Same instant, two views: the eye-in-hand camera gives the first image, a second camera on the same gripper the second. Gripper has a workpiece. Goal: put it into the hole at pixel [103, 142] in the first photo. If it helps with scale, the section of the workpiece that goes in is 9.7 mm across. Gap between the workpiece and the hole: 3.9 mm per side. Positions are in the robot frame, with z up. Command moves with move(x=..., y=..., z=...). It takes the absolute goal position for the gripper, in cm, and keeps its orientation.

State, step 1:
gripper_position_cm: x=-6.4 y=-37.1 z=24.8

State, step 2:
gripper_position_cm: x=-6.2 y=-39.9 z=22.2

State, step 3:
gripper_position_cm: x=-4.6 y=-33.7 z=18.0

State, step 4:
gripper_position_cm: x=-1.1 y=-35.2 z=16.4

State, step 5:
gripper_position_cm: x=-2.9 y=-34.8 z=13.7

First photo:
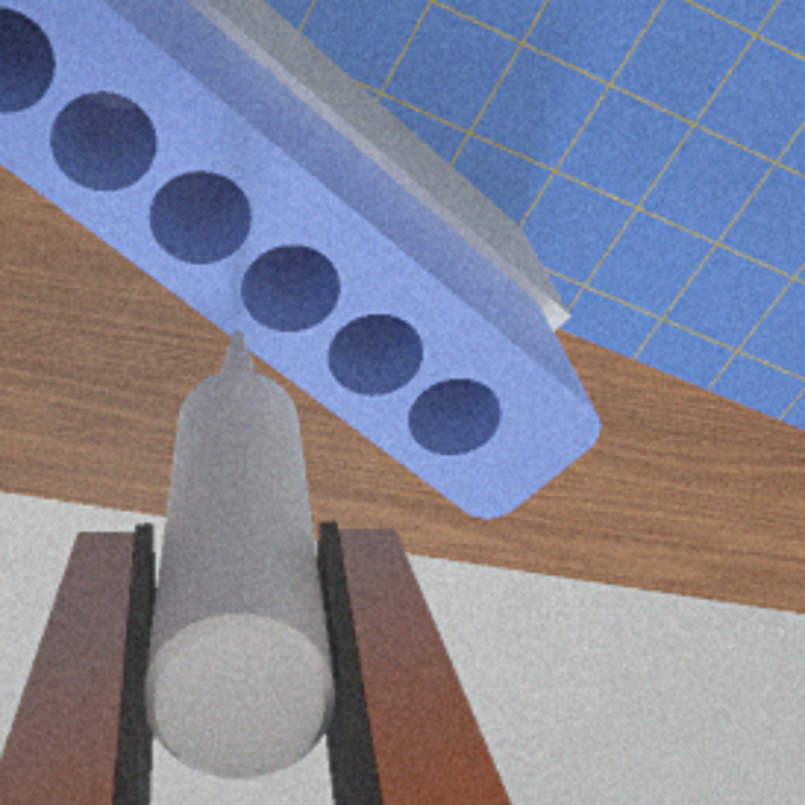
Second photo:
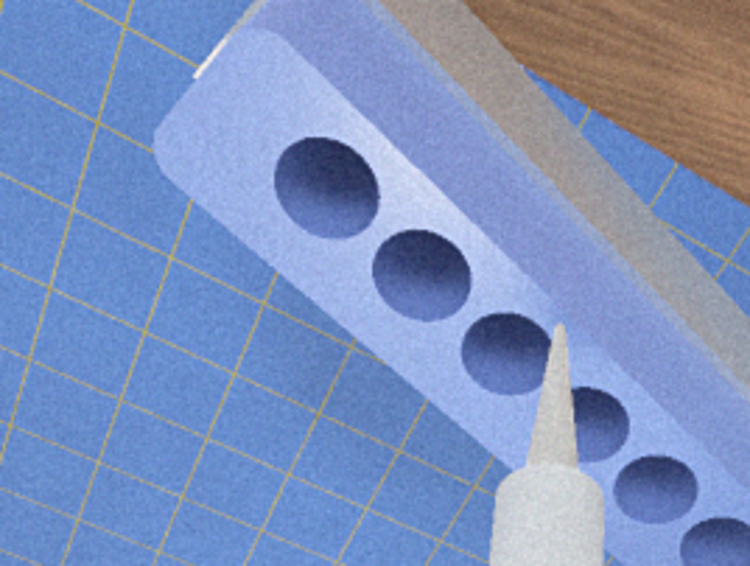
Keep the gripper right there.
move(x=-2.9, y=-34.8, z=13.7)
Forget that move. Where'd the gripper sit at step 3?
x=-4.6 y=-33.7 z=18.0
